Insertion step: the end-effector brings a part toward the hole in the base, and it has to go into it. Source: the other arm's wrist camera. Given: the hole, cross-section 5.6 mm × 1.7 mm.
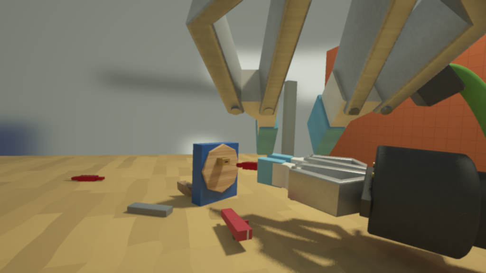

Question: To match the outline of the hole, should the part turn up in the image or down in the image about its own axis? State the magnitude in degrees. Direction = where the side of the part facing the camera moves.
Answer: Unclear from this view: somewhere between 26.0 degrees up and 56.0 degrees down. I'd look again from closer, or from another side.
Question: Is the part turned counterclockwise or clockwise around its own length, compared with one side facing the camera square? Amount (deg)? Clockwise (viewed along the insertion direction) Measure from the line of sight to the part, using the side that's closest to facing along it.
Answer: Unclear from this view: probably between 43.0 degrees clockwise and 39.0 degrees counterclockwise. I'd look again from closer, or from another side.
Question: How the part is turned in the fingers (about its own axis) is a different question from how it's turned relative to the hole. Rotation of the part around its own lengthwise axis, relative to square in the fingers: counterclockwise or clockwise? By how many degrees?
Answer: Unclear from this view: probably between 59.0 degrees clockwise and 23.0 degrees counterclockwise. A closer look or another angle would help.
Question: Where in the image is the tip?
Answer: (231, 164)
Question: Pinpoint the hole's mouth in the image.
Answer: (226, 161)
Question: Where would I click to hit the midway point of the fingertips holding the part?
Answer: (264, 166)
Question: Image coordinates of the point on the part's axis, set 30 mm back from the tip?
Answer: (251, 165)
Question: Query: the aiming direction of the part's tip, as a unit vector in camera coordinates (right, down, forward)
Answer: [-0.79, 0.02, 0.61]
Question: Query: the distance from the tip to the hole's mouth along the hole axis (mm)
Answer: 8 mm
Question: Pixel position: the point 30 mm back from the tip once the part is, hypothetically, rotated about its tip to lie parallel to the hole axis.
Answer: (250, 168)
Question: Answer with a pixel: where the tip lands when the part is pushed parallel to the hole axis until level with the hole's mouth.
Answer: (226, 163)
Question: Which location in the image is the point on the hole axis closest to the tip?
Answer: (231, 162)
